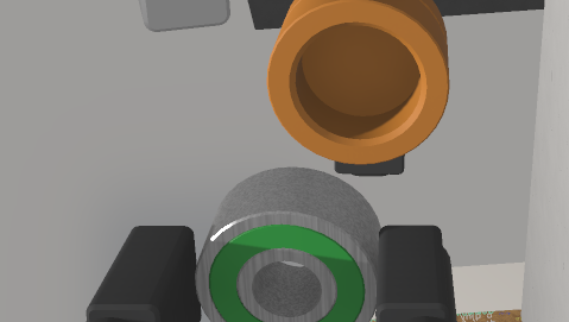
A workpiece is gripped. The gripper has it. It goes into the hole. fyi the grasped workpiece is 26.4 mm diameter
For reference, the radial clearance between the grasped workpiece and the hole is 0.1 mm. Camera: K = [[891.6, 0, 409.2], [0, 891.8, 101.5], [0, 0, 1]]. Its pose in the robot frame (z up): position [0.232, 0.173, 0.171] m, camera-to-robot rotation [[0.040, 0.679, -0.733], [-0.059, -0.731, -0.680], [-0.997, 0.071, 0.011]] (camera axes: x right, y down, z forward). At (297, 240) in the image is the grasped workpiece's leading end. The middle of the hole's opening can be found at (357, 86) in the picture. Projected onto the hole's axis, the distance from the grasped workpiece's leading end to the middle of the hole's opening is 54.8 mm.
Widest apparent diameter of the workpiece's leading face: 171 px
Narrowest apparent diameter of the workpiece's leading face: 139 px
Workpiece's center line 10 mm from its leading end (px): (288, 280)
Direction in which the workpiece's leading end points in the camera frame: [0.02, -0.45, 0.89]
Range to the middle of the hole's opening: 18.7 cm
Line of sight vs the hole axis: 26 deg
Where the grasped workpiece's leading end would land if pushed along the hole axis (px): (331, 87)

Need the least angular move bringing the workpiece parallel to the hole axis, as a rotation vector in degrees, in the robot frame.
[0, 0, 0]

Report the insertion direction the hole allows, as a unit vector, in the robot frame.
[-0.96, -0.28, -0.04]

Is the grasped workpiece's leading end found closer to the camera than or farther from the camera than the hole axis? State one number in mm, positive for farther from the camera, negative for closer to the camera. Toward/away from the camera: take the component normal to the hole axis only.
1.3

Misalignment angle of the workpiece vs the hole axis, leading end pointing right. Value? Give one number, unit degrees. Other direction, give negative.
0

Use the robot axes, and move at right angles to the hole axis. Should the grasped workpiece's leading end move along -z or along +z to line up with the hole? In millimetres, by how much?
-z, 5.5 mm
